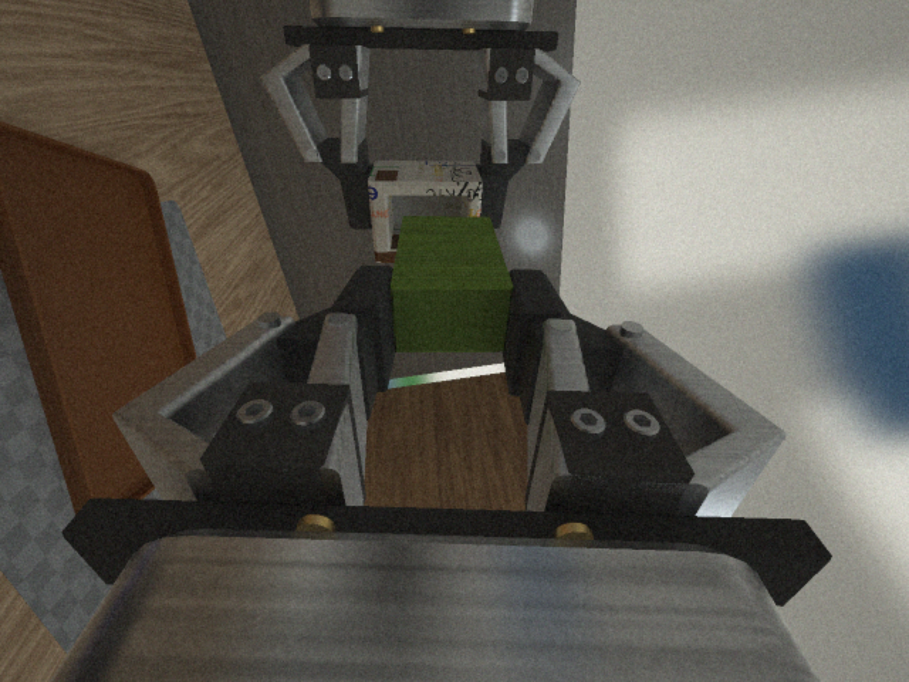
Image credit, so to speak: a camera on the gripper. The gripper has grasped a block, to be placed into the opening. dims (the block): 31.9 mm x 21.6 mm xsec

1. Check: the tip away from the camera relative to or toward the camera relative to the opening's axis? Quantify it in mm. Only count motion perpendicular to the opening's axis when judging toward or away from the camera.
toward, 3.2 mm
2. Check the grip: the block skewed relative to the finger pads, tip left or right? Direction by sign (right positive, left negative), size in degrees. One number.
-2.8
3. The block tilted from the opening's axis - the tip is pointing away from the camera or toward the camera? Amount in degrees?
away, 1.3°
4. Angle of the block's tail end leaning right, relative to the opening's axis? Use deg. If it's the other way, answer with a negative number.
-1.4
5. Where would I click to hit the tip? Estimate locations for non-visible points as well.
(446, 243)
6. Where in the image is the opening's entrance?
(428, 224)
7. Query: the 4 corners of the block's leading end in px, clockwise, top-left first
(404, 217), (487, 217), (483, 267), (407, 267)
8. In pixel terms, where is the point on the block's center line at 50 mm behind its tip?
(450, 313)
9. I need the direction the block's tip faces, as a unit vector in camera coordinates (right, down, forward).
[-0.03, -0.57, 0.82]
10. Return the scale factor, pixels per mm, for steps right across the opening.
2.2
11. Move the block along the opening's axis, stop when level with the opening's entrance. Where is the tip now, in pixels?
(442, 216)
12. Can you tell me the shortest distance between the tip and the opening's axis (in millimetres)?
7.4 mm
